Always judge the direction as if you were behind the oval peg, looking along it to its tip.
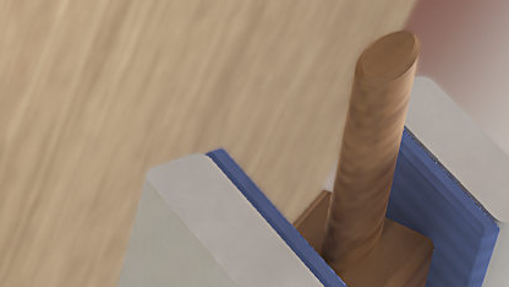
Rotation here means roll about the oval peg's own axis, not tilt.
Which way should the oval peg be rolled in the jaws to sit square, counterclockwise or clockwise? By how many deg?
25° counterclockwise
